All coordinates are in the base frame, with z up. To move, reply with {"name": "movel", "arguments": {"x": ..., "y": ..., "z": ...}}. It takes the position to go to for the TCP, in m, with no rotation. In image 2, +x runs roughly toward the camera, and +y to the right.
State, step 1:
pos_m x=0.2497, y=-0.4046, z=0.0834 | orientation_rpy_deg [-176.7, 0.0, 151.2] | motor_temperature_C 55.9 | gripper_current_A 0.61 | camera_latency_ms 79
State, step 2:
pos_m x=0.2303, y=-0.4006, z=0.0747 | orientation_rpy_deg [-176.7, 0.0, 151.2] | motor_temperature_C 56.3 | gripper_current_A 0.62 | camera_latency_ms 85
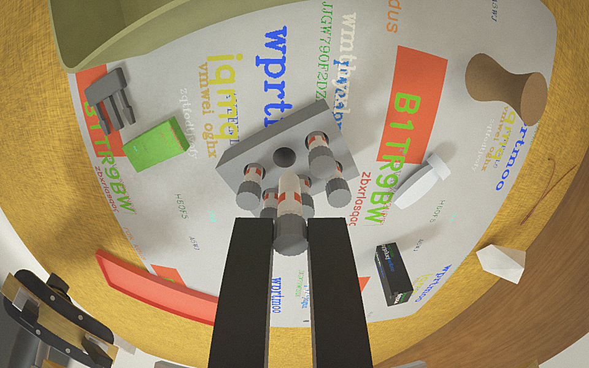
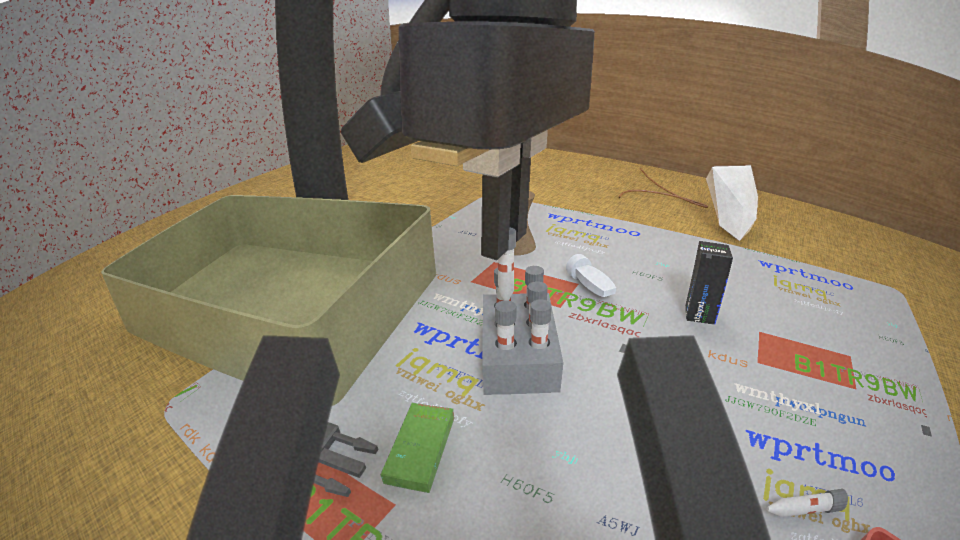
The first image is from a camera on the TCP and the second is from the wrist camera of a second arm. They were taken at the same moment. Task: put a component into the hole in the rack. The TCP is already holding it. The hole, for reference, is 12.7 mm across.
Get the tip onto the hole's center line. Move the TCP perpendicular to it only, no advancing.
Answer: {"name": "movel", "arguments": {"x": 0.2326, "y": -0.4018, "z": 0.0747}}

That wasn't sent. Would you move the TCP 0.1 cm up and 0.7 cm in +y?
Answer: {"name": "movel", "arguments": {"x": 0.2303, "y": -0.3936, "z": 0.0757}}
